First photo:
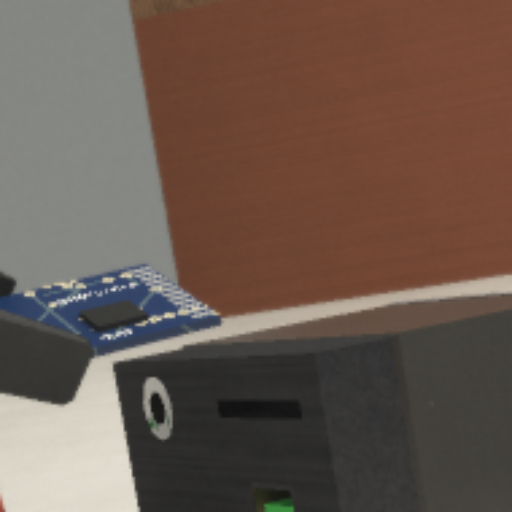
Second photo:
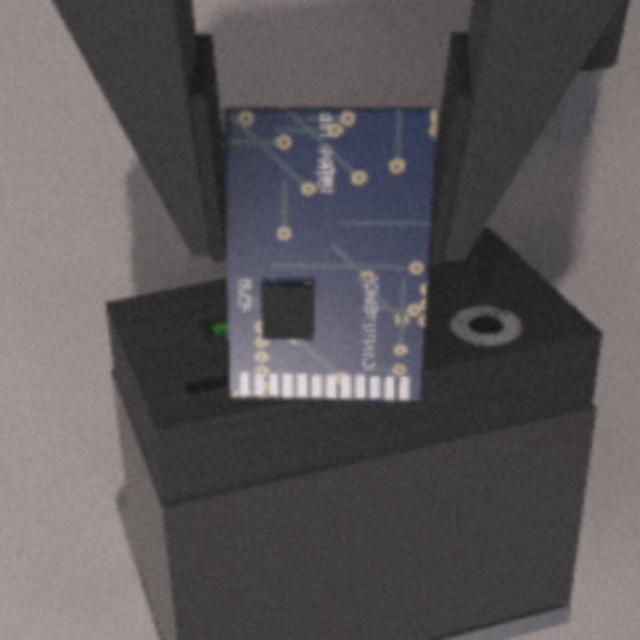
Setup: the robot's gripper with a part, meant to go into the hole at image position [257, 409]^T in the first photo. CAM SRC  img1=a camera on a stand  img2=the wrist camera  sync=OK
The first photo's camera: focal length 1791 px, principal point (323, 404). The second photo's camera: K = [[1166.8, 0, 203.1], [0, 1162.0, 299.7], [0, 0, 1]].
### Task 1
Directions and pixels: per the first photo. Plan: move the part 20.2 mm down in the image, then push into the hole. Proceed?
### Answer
No. Swing the part's tail end 3° up in the image and 3° towards the camera, pivoting on its leading end. Twist it 21° counterclockwise, as seen from its tail end. Then make that move, and guide it straight in.

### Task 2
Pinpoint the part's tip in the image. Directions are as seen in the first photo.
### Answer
(183, 293)

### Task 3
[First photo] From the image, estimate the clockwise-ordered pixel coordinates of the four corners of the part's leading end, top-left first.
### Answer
(146, 263), (221, 315), (222, 324), (147, 272)

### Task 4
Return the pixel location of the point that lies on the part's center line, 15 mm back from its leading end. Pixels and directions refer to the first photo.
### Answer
(95, 314)

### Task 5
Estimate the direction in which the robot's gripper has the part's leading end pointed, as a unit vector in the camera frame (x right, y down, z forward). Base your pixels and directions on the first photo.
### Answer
[0.86, -0.25, 0.45]

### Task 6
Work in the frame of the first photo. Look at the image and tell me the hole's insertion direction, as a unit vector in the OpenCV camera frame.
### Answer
[0.85, -0.19, 0.50]

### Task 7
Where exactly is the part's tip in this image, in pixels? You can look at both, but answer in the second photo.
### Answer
(324, 396)

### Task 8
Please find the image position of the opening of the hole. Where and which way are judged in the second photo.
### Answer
(270, 371)

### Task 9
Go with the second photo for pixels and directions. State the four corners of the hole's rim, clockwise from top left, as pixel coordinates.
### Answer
(183, 384), (348, 349), (355, 359), (188, 395)

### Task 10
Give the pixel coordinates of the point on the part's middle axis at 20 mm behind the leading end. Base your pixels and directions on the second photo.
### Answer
(326, 268)

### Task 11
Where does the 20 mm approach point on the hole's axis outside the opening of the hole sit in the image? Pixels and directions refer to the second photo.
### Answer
(265, 262)

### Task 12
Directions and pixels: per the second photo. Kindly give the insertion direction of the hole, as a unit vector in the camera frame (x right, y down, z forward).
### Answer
[0.07, 0.85, 0.52]

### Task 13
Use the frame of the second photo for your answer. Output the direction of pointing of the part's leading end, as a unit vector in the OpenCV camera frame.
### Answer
[0.03, 0.89, 0.46]

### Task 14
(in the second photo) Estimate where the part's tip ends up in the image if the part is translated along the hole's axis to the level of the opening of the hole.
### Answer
(325, 444)

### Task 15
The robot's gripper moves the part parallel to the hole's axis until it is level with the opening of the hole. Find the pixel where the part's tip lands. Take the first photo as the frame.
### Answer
(231, 284)
